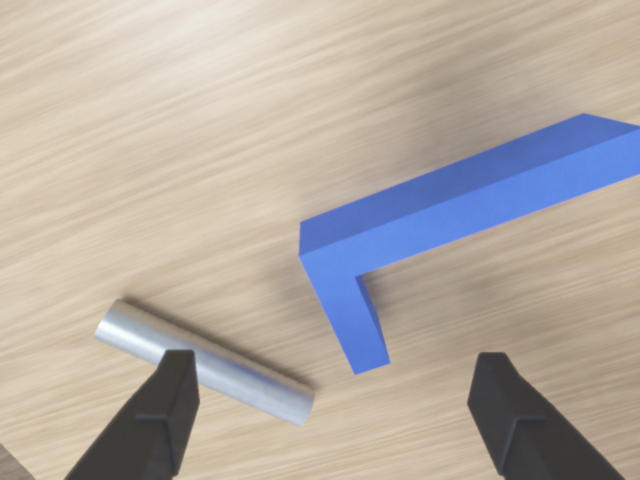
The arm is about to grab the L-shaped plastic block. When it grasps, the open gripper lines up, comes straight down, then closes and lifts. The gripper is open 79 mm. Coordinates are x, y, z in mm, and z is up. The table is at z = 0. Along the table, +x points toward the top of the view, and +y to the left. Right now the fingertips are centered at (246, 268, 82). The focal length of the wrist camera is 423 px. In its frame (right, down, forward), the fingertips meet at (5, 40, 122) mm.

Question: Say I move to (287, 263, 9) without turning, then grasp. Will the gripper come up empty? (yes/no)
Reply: yes

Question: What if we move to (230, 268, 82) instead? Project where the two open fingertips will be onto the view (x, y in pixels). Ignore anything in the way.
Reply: (204, 419) and (463, 419)

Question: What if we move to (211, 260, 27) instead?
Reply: (254, 350) and (433, 351)
